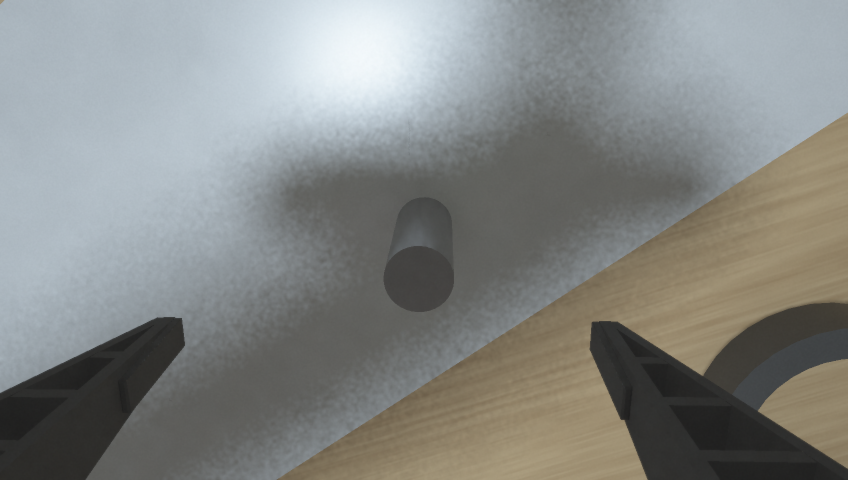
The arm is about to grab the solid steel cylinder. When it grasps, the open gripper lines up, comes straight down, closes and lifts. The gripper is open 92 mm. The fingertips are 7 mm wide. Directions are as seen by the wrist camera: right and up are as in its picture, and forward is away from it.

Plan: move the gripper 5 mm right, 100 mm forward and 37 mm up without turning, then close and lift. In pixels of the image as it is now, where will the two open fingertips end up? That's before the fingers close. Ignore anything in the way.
(290, 195) and (538, 196)

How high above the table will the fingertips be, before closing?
18 mm

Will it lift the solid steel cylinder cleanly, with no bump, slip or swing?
No.

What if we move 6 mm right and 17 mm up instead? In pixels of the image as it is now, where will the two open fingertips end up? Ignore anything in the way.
(212, 256) and (618, 259)

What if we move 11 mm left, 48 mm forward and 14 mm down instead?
(203, 357) and (514, 361)
